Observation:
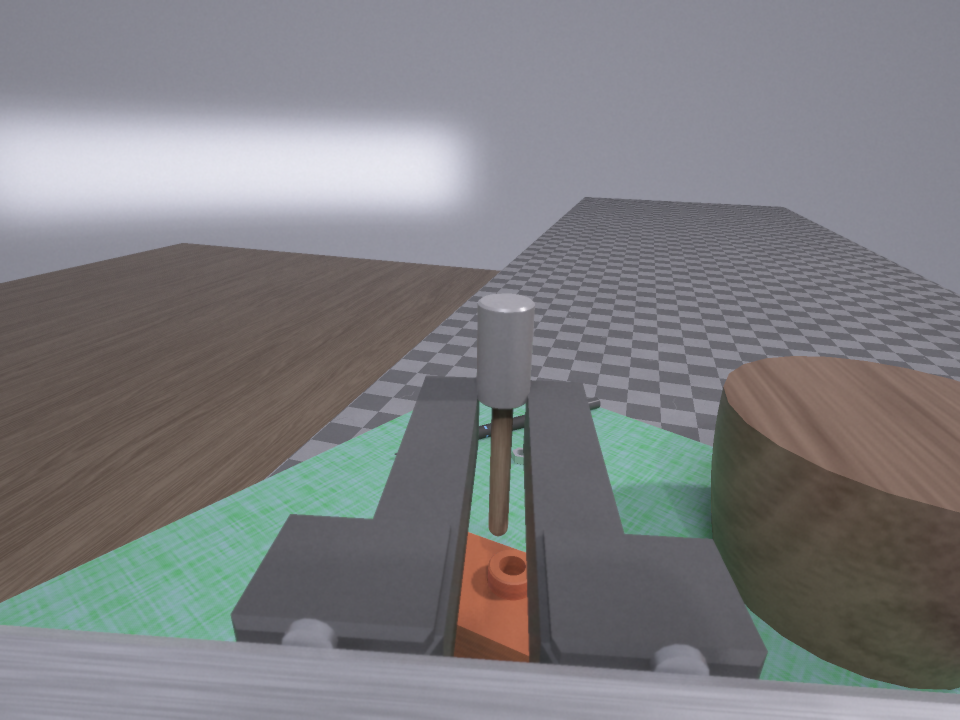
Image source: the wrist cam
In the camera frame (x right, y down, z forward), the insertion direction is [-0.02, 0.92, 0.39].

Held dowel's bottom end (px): (497,533)
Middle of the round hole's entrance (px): (512,565)
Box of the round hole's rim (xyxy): [498, 555, 525, 575]
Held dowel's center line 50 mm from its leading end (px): (504,343)
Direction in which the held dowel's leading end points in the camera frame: [-0.01, 0.91, 0.40]
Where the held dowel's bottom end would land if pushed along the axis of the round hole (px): (496,560)

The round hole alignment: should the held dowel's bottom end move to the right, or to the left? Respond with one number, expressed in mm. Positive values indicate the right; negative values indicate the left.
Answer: 3.9

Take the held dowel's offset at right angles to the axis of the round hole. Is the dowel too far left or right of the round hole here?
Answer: left

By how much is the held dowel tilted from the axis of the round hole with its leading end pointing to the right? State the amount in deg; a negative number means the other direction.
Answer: 0.4

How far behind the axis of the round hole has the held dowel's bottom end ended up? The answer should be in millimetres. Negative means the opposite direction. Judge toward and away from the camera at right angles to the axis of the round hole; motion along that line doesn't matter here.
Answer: 1.4

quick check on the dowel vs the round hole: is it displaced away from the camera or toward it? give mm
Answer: away from the camera, 1.4 mm

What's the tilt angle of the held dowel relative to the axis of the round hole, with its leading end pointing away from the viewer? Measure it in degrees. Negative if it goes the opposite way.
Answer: 1.1
